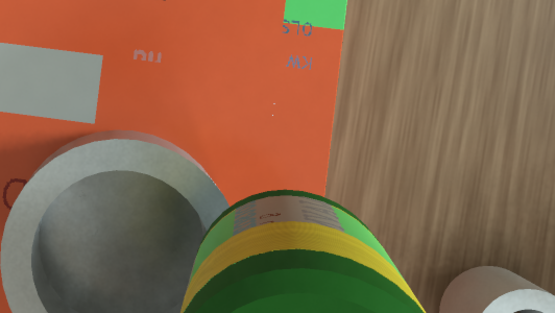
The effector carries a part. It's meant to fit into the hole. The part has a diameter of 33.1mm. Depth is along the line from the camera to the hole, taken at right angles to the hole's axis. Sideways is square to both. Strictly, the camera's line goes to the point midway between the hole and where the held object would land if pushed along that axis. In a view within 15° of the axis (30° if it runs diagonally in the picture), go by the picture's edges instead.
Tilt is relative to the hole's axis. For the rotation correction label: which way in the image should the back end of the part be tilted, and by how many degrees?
Right, 10°
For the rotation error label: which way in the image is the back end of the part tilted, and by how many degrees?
Left, 10°
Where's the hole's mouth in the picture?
(121, 261)
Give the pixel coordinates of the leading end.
(290, 282)
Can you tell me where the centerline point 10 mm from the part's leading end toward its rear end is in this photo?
(293, 303)
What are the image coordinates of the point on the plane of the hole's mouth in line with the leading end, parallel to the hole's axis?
(272, 259)
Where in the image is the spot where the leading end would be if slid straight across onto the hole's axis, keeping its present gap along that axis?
(121, 284)
